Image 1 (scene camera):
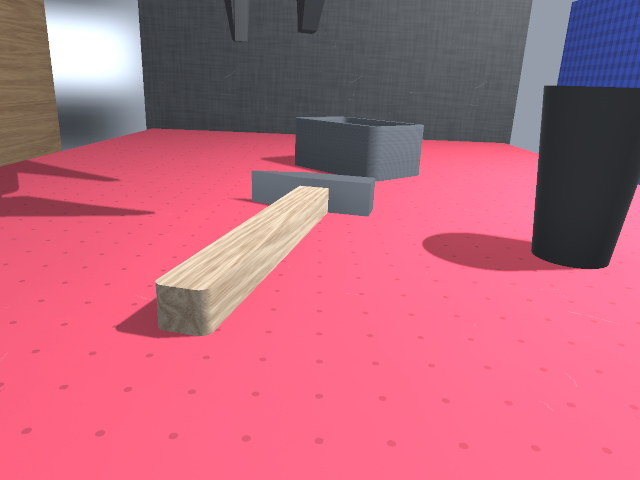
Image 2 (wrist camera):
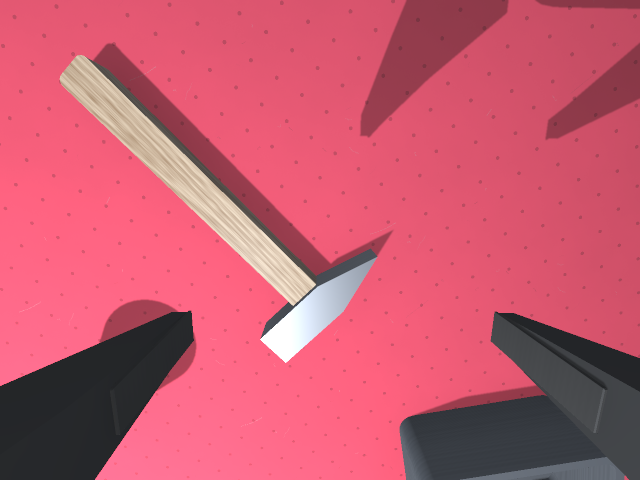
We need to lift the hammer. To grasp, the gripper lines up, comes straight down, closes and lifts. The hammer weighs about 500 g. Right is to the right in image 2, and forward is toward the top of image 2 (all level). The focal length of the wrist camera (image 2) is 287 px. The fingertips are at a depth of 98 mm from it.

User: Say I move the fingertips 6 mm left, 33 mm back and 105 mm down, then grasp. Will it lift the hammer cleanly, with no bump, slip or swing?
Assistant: Yes.

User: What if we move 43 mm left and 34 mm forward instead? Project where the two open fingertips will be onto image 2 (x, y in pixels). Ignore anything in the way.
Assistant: (46, 225) and (371, 227)

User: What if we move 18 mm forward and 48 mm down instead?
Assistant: (231, 244) and (437, 246)

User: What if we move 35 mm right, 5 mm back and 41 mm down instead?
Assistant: (301, 293) and (510, 294)

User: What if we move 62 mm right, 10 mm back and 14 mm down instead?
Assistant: (368, 331) and (622, 332)

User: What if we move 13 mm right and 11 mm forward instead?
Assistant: (231, 295) and (535, 297)

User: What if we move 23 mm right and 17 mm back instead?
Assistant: (263, 371) and (551, 371)

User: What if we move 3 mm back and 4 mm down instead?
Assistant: (198, 328) and (484, 328)
